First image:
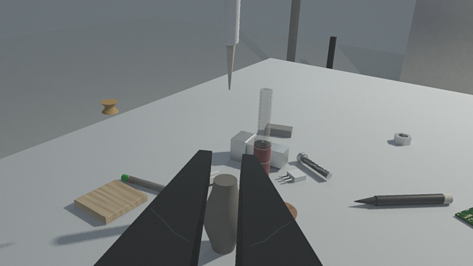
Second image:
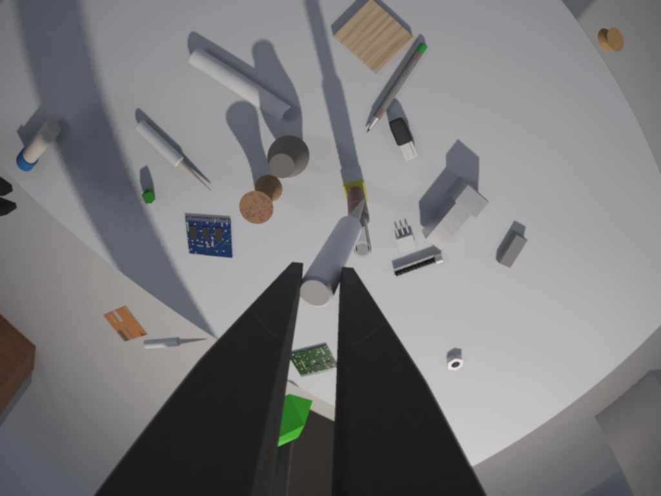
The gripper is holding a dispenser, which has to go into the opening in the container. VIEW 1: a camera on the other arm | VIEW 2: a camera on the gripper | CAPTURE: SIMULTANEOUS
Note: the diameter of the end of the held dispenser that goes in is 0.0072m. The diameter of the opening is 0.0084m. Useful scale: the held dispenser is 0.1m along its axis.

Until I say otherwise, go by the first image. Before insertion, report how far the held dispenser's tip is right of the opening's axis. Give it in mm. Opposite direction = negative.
-31.4
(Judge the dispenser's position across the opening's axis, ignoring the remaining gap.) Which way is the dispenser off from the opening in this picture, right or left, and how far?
Left, 31.4 mm
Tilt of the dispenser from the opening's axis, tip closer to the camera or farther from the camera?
Farther
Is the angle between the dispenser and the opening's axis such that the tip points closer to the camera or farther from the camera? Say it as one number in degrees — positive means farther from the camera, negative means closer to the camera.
12
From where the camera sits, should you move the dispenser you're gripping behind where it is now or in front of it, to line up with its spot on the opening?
Behind
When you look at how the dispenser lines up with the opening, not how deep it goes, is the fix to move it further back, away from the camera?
Yes
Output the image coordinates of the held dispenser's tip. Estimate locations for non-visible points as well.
x=229, y=89
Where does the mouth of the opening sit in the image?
x=266, y=89
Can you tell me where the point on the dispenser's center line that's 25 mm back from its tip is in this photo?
x=230, y=62
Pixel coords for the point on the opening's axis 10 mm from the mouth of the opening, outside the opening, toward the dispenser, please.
x=267, y=78
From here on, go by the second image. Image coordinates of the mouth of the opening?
x=362, y=249
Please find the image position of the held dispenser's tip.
x=363, y=200
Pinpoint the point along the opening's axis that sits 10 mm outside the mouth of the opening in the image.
x=363, y=257
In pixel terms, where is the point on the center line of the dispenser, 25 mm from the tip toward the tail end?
x=356, y=214
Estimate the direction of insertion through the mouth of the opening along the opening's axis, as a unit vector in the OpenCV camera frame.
[0.03, -0.45, 0.89]
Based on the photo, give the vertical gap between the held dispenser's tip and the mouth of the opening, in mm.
0.3
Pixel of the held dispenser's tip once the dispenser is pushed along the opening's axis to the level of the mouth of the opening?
x=363, y=200
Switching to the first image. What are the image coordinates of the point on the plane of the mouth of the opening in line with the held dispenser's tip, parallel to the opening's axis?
x=229, y=89
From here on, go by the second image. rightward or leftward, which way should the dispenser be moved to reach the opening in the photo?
leftward
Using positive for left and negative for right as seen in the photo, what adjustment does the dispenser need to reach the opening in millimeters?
+4.8 mm
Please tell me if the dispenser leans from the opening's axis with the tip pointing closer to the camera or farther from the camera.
Farther
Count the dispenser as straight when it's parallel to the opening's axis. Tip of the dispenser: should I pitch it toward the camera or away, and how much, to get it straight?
Toward, 4°
